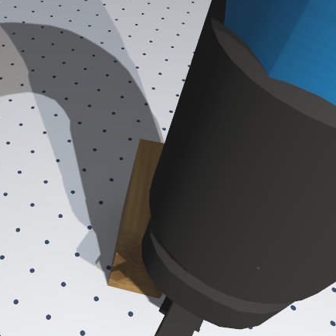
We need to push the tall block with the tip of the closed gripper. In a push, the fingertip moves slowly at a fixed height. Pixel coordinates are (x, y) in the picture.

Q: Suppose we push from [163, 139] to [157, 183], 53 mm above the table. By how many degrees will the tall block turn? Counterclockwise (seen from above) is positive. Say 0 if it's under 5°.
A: 0
